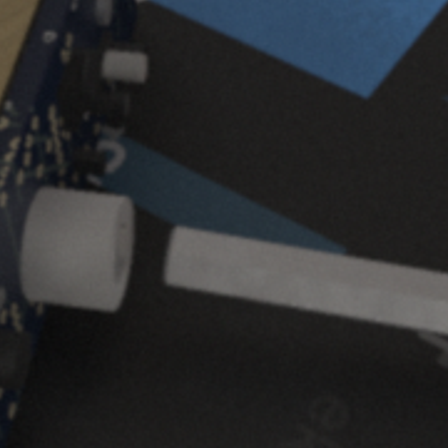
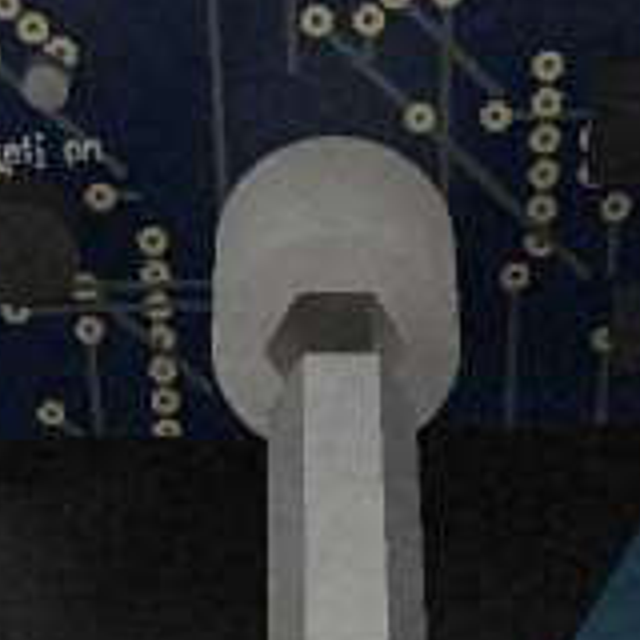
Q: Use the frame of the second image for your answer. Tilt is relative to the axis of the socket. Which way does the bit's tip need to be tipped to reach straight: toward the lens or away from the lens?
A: Away from the lens, by 5°.
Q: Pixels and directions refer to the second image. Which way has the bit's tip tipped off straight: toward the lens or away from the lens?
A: Toward the lens, by 5°.
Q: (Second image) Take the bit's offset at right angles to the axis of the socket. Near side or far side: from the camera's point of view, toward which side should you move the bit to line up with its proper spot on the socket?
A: Far side
